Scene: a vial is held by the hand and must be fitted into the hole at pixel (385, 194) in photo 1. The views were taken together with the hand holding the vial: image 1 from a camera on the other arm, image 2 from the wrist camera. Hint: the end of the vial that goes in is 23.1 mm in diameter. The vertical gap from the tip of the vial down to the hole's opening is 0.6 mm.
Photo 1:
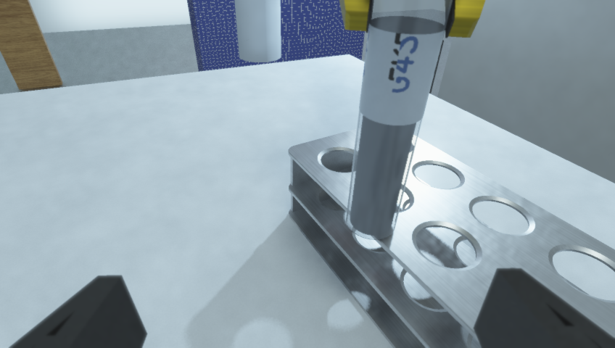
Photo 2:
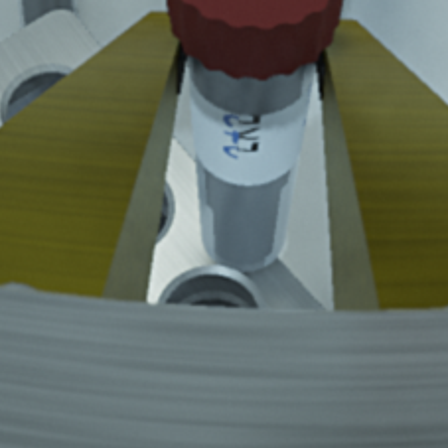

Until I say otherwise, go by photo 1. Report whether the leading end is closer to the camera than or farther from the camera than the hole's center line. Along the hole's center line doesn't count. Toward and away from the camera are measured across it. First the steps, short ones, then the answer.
Photo 1: leading end at [370, 222], hole at [385, 194]
Photo 2: leading end at [243, 233], hole at [211, 317]
Let g be the gap along the axis, d the offset away from photo 1's camera, and s the offset to the right in photo 1
s ≈ -4.8 mm
In photo 1 it looks -14.5 mm out along the axis: 0.8 g + 0.6 d + 0.01 s = -14.5
In photo 2 it looks 22.4 mm out along the axis: 0.21 g - 0.94 d + 0.26 s = 22.4
Solving: g = 0.7 mm, d = -25.0 mm
Final answer: closer
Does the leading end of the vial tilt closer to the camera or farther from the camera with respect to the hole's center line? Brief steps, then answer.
Leading end at [370, 222]
50 mm back along its center line: [387, 130]
If it were straight, that would be at [387, 127]
The difference has a component of 2.7 px closer to the camera
At about 1.15 px/mm, that's 2.7 / 1.15 = 2.3 mm
Its top leans asin(2.3 / 50) = 3° that way, so its leading end points farther from the camera
Final answer: farther
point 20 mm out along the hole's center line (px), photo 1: [391, 163]
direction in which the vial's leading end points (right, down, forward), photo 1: [-0.01, 0.79, 0.61]
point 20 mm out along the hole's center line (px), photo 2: [209, 300]
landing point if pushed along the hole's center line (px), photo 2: [243, 234]
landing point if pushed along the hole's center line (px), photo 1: [370, 223]
